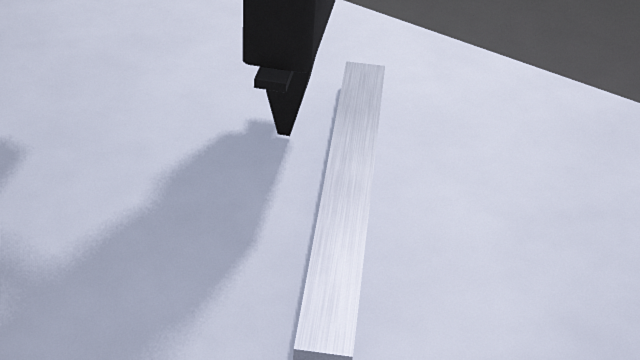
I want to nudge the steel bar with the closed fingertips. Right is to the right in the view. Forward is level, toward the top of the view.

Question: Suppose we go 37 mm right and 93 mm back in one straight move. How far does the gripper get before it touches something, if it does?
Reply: About 48 mm
